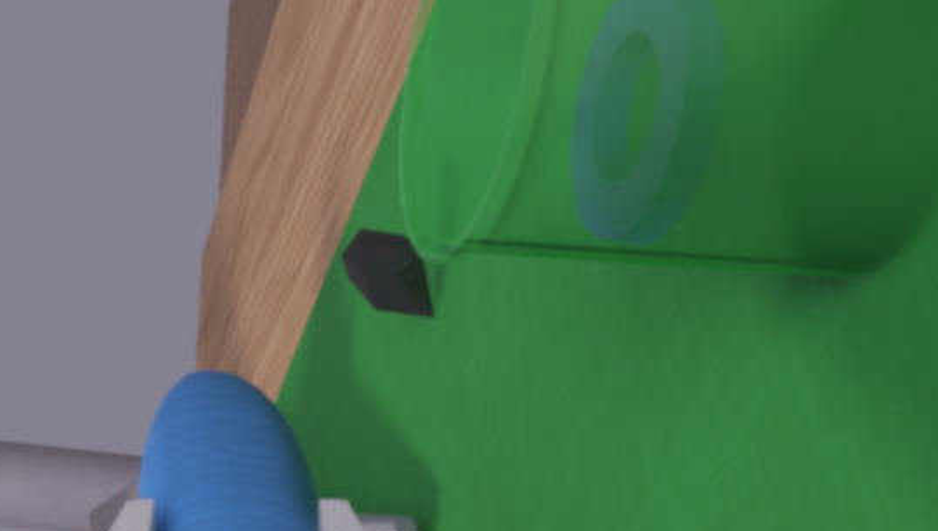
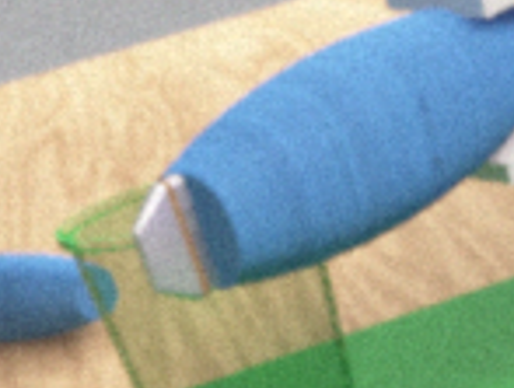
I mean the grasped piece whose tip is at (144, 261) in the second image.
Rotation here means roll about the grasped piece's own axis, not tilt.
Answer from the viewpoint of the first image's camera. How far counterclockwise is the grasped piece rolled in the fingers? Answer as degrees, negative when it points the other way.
-9

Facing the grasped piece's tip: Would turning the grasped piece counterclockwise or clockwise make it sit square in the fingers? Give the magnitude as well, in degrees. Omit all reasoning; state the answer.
clockwise, 9°

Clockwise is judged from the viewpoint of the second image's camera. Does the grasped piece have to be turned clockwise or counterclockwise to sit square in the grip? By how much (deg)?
clockwise, 9°

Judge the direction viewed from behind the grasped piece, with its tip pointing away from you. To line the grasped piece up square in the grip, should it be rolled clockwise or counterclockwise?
counterclockwise
